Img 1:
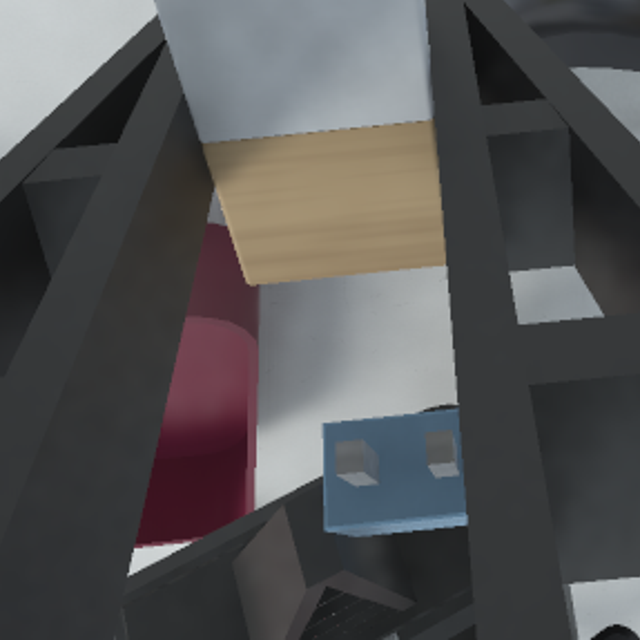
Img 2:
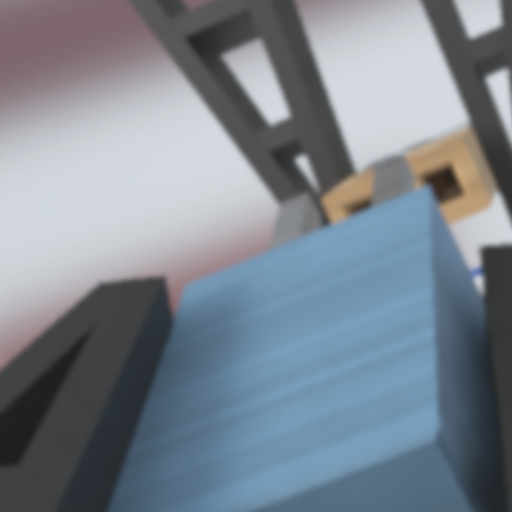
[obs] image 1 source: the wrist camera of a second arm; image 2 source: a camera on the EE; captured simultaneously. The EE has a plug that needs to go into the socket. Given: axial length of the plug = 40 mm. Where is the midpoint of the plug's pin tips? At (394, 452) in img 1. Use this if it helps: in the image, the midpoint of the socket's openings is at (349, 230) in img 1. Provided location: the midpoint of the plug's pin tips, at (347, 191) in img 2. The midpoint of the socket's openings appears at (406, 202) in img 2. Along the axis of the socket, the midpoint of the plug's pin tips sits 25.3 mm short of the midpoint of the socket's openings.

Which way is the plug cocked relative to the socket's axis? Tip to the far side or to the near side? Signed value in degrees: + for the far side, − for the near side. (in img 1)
-18.4
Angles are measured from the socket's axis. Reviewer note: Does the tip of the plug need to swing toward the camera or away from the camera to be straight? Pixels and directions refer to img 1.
The tip needs to swing 18.4° away from the camera.
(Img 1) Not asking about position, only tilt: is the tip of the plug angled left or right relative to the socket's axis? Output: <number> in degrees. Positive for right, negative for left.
-3.4
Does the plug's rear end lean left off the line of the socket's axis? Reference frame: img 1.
No
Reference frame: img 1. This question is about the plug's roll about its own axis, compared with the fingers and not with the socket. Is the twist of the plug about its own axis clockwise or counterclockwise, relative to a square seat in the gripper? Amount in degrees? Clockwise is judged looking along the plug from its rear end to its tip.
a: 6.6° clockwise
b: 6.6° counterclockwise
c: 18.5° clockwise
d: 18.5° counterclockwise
d
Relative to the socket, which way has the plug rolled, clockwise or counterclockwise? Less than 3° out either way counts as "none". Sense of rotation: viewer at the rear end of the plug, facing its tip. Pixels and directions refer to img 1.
none
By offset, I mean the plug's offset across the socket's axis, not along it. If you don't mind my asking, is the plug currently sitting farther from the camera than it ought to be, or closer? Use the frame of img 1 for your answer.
closer
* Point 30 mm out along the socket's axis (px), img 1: (389, 422)
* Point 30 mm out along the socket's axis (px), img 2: (351, 263)
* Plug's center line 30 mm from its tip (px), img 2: (319, 437)
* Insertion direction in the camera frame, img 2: [0.10, -0.04, 0.99]
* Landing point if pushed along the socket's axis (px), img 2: (394, 155)
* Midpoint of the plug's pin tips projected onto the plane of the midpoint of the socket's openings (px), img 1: (359, 286)
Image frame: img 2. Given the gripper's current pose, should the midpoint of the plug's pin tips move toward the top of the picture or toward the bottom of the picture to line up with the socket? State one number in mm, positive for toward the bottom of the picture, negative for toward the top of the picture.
4.6
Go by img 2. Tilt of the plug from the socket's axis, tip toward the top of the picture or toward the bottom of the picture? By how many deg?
Up, 17.2°
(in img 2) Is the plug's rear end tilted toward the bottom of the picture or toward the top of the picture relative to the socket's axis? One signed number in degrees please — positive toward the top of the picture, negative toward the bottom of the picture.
-17.2
